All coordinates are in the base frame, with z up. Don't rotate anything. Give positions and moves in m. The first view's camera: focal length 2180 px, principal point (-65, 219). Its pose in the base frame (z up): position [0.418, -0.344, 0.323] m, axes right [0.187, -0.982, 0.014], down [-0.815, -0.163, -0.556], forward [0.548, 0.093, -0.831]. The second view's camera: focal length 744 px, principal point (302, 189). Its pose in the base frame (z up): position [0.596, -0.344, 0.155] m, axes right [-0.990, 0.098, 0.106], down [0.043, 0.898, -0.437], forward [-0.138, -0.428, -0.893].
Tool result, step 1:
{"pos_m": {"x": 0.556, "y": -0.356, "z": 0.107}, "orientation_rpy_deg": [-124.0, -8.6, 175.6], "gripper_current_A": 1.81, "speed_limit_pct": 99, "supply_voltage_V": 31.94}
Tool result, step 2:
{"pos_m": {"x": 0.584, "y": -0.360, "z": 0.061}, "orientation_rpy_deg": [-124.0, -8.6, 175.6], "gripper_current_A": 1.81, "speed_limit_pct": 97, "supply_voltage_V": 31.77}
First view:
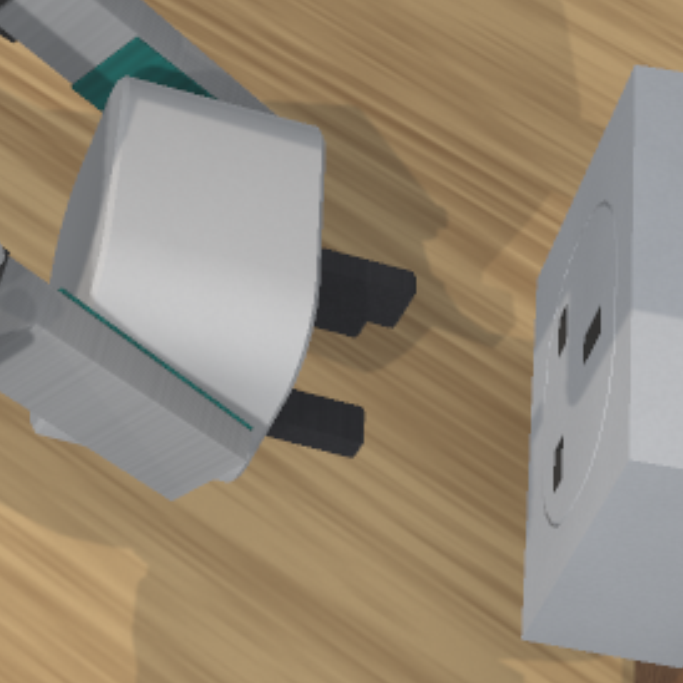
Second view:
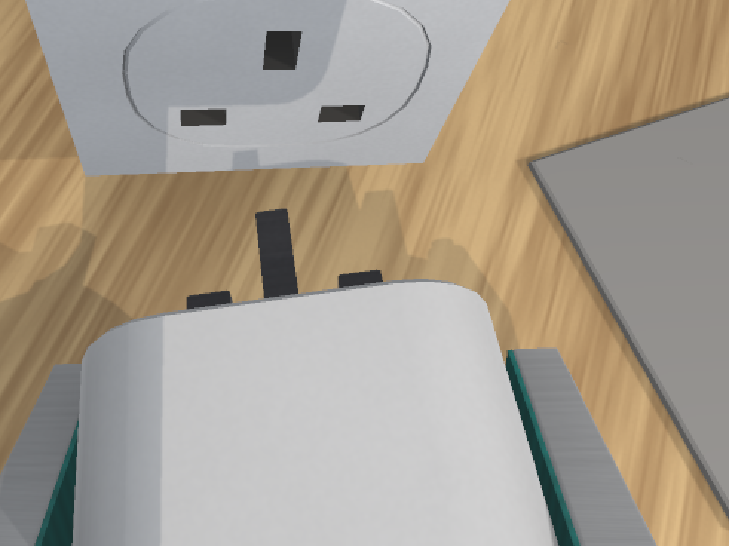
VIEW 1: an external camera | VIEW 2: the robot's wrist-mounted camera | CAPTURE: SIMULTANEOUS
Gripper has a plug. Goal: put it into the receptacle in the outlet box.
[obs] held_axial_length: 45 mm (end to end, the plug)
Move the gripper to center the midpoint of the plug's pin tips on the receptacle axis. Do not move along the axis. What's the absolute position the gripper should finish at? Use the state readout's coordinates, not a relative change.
{"x": 0.582, "y": -0.360, "z": 0.064}

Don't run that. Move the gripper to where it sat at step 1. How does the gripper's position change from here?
{"x": -0.028, "y": 0.004, "z": 0.046}

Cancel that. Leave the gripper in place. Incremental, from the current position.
{"x": 0.000, "y": 0.000, "z": 0.000}
